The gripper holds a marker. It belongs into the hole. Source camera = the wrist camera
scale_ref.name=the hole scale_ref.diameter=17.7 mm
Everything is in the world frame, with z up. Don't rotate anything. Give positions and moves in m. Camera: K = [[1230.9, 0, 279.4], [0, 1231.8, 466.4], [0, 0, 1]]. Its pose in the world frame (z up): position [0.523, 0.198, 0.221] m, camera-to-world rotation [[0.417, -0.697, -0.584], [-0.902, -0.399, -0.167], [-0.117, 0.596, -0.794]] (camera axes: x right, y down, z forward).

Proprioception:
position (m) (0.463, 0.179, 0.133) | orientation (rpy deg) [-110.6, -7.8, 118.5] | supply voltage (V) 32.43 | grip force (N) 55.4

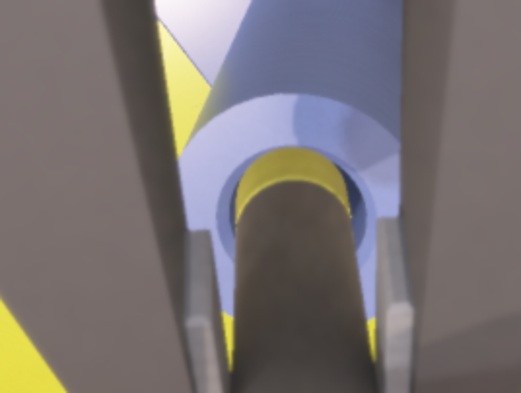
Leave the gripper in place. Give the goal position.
(0.463, 0.179, 0.133)
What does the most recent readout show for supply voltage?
32.43 V
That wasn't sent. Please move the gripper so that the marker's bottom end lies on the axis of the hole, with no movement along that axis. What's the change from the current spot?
(-0.009, -0.003, 0.000)
